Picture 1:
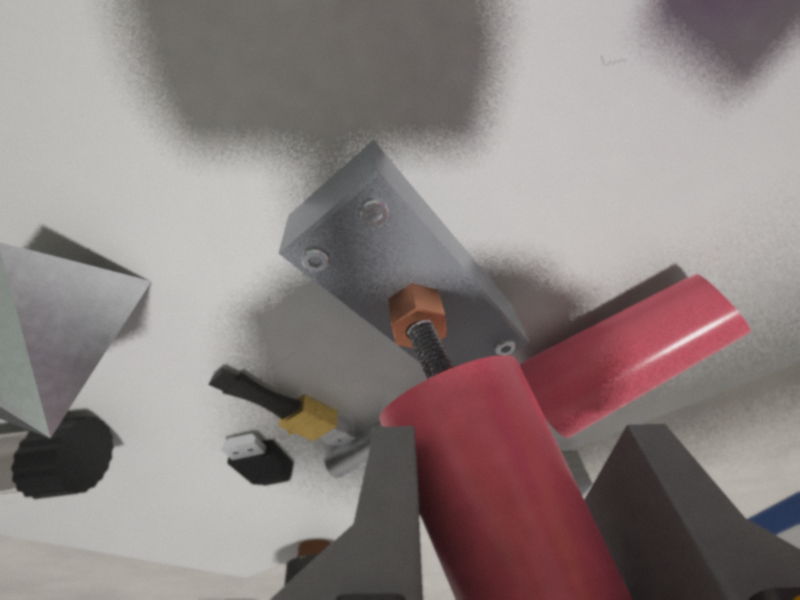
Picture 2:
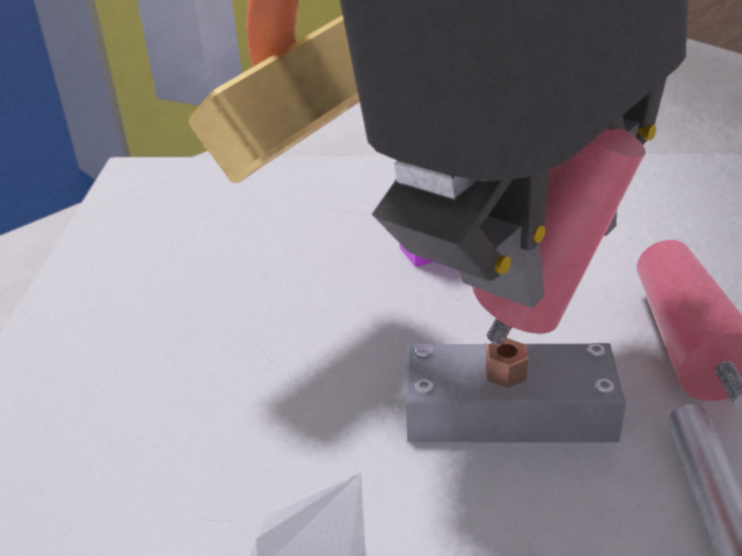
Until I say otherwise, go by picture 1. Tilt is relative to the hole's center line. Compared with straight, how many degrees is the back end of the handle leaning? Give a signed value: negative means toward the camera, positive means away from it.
+19°
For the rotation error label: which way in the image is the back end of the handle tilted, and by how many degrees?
Right, 13°
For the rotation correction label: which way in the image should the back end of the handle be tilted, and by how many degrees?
Left, 13°
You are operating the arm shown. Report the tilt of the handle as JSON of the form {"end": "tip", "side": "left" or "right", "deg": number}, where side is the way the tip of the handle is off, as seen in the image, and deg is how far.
{"end": "tip", "side": "left", "deg": 13}
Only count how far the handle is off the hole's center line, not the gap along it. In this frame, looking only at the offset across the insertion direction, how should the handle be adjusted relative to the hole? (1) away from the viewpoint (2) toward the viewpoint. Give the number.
1
